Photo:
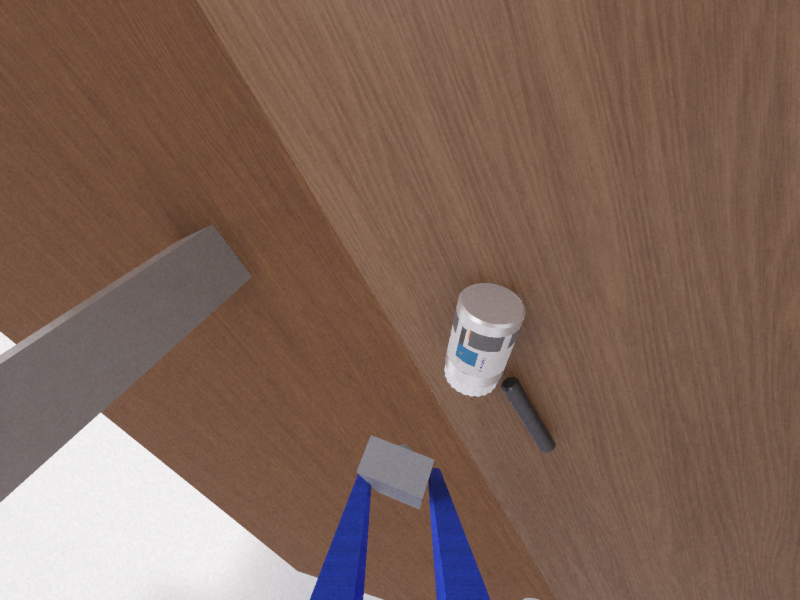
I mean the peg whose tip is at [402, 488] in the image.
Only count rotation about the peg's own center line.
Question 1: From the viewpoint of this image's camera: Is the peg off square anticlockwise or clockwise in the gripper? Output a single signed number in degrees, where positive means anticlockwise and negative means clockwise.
-20.5
